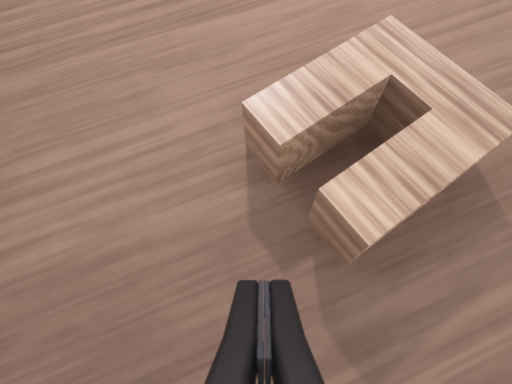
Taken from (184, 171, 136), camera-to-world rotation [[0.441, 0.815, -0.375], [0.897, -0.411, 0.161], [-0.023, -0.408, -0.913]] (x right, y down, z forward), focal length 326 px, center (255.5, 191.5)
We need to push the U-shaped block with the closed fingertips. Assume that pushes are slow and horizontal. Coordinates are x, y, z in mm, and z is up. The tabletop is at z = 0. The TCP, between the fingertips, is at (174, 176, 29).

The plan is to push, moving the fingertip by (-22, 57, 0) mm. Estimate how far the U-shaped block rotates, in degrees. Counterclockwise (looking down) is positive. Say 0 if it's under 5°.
12

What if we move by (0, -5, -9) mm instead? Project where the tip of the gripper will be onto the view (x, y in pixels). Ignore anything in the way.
(250, 308)

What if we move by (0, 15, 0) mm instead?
(304, 277)
